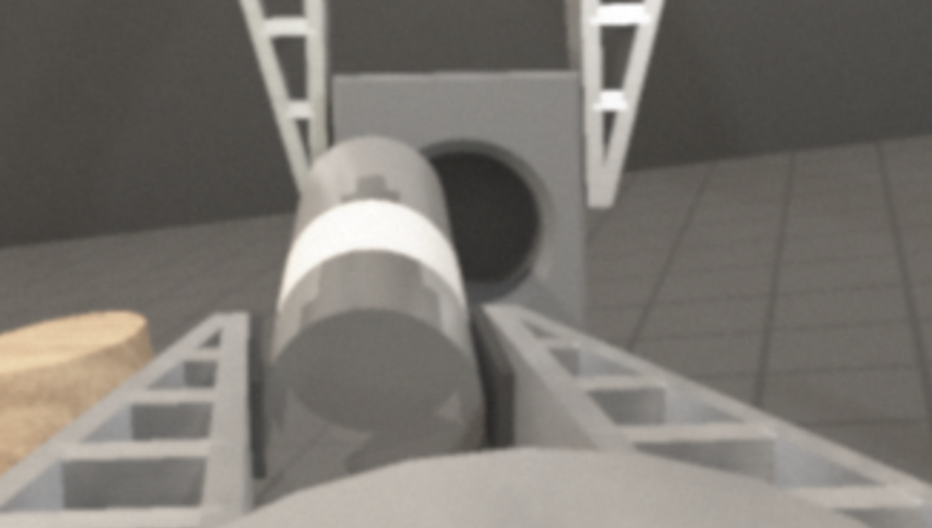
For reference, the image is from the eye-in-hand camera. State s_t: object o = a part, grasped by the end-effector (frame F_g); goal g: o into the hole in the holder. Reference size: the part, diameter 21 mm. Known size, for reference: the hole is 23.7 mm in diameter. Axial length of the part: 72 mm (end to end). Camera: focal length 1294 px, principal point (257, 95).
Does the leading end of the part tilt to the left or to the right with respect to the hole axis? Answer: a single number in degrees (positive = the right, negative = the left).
-1
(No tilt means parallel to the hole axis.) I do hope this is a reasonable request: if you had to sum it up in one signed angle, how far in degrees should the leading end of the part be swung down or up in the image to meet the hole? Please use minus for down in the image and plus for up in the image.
-11°
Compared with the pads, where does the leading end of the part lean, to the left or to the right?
right
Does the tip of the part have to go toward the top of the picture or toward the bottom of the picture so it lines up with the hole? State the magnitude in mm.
down, 4.1 mm
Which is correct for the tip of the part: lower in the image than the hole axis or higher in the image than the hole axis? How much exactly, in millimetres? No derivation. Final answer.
higher, 4.1 mm
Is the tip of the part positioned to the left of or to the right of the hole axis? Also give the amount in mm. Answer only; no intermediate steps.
left, 13.7 mm
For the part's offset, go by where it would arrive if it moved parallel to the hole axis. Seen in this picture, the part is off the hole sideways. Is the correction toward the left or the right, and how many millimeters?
Toward the right, 13.7 mm
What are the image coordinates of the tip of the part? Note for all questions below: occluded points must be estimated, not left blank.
(371, 203)
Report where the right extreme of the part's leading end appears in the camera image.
(435, 204)
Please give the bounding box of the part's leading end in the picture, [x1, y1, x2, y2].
[308, 142, 435, 263]
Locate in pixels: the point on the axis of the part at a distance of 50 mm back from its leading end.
(371, 326)
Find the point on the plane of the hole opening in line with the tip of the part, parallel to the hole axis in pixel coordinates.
(372, 202)
